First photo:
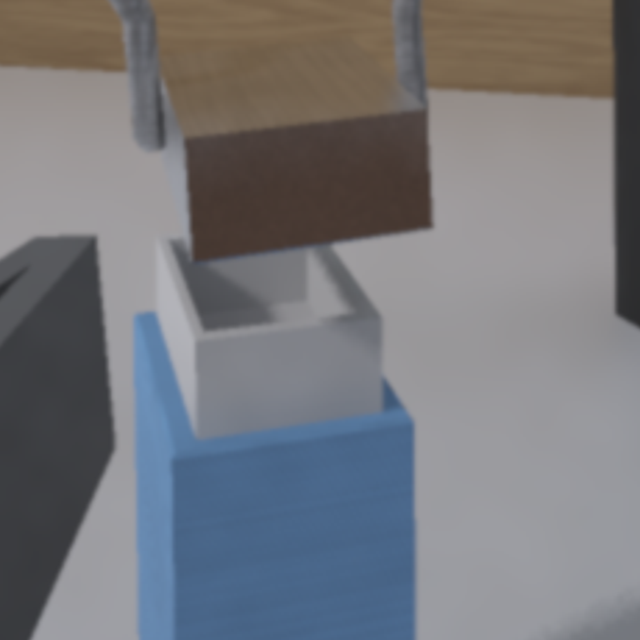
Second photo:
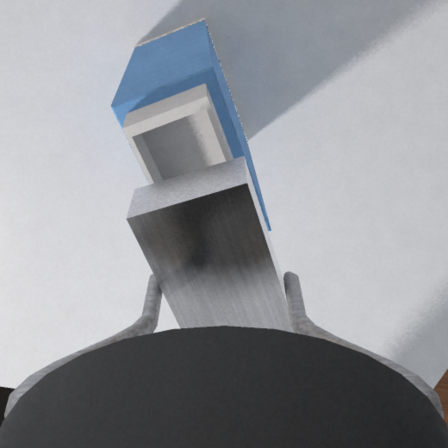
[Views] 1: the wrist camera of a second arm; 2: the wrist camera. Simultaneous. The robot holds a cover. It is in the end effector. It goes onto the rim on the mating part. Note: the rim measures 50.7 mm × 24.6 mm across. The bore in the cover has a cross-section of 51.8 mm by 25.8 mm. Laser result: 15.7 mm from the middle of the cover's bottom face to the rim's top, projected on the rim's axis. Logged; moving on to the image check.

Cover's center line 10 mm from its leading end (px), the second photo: x=222, y=279
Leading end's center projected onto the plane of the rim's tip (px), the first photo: x=286, y=301
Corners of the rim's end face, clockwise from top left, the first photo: x=156, y=235, x=312, y=219, x=382, y=317, x=195, y=341
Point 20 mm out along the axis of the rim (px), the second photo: x=199, y=226
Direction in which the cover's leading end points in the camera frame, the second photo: [-0.02, -0.56, 0.83]
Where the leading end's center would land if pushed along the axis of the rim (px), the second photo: x=219, y=230
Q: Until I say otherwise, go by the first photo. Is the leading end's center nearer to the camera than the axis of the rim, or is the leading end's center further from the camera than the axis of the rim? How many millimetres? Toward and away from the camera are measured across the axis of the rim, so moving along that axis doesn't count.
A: 14 mm nearer
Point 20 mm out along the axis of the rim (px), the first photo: x=258, y=138
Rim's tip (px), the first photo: x=260, y=273
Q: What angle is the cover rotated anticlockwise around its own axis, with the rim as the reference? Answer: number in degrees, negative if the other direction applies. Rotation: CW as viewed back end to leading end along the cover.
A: -2
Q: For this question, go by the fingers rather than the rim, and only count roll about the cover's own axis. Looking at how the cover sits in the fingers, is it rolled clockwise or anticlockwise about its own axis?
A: Anticlockwise
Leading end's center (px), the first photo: x=284, y=190
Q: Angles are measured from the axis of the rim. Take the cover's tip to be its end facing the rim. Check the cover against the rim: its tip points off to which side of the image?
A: Right
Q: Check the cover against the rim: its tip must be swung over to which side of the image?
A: Left
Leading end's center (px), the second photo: x=222, y=258
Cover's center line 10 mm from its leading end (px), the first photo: x=280, y=119
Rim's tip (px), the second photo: x=198, y=192
